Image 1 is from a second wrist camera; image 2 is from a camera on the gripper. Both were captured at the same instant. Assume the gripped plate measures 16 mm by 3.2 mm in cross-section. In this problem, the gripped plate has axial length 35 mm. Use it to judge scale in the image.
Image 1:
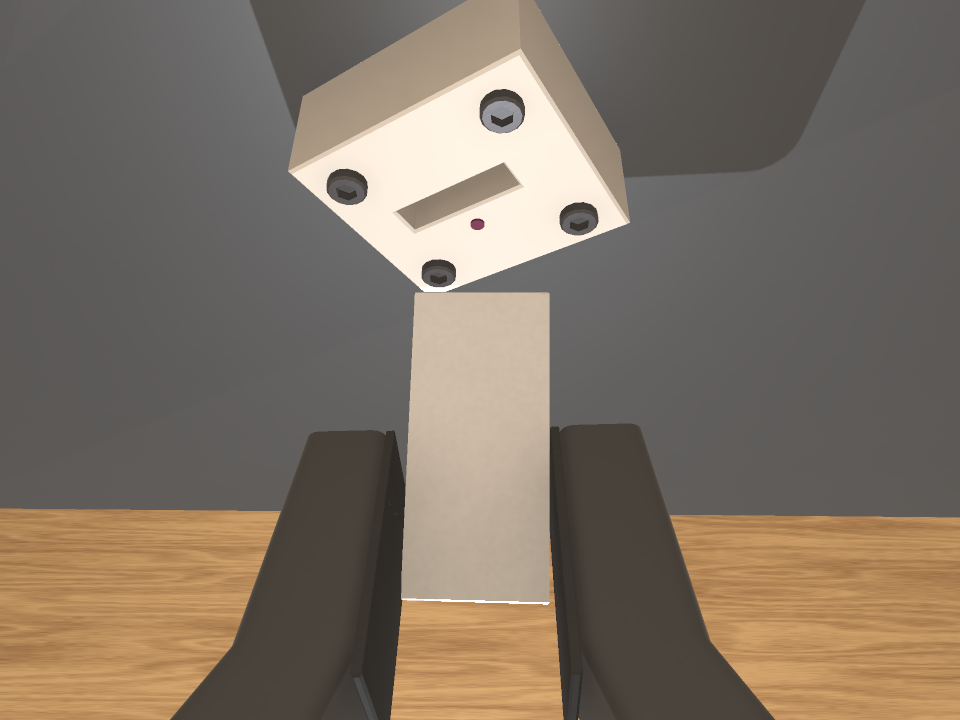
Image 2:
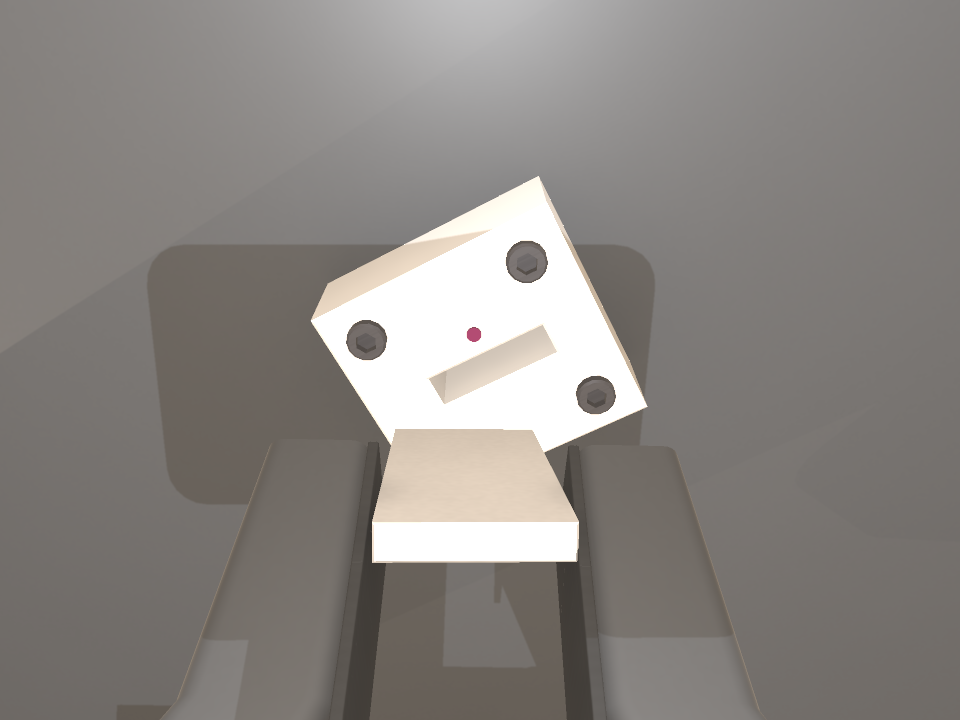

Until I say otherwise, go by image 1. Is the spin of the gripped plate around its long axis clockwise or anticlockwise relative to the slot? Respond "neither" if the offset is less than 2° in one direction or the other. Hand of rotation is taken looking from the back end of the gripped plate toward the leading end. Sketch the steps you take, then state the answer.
Across its leading end, its midline runs from (416, 295) to (549, 296)
Matched to the slot, that would run from (428, 305) to (541, 285)
So it's rolled about 28° clockwise
Final answer: clockwise
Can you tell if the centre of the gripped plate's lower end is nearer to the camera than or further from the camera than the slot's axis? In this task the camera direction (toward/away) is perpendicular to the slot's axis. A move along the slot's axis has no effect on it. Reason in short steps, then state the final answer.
Image 1: leading end at (482, 295), slot at (456, 200)
Image 2: leading end at (463, 442), slot at (492, 366)
Let g be the gap along the axis, d the offset away from image 1's camera, and s the offset to the right in image 1
s ≈ 3.5 mm
In image 1 it looks 11.2 mm out along the axis: 0.72 g + 0.69 d - 0.02 s = 11.2
In image 2 it looks 8.7 mm out along the axis: 0.42 g - 0.9 d - 0.12 s = 8.7
Solving: g = 17.5 mm, d = -2.0 mm
Final answer: nearer
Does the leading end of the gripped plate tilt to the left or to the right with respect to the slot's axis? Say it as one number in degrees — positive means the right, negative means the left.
+1
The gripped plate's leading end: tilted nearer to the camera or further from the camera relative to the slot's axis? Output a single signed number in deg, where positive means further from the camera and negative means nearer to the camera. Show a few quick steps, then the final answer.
If it were straight, the gripped plate would be seen about 54° from end-on
It's seen about 71° from end-on
Its back end leans 71 - 54 = 17° further from the camera, so its leading end points nearer to the camera
Final answer: -17
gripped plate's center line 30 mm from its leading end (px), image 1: (476, 553)
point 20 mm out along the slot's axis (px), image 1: (453, 322)
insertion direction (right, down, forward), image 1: [0.00, -0.86, 0.52]
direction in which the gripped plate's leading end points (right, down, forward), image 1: [0.02, -0.97, 0.24]
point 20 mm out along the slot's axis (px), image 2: (495, 441)
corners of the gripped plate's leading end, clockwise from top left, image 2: (395, 428), (532, 428), (531, 455), (395, 455)
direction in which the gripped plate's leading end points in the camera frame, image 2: [-0.04, -0.13, 0.99]
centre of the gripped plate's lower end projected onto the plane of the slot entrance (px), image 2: (465, 377)
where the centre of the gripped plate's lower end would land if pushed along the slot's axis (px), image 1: (482, 190)
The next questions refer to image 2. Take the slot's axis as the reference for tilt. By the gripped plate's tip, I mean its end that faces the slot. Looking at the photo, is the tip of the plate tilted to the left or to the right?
To the left.
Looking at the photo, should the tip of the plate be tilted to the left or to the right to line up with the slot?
To the right.
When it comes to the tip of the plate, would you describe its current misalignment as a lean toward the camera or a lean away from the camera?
Away
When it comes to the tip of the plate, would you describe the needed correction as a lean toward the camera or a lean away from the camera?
Toward
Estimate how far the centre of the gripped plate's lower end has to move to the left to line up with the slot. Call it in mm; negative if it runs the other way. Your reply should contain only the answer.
-3.7
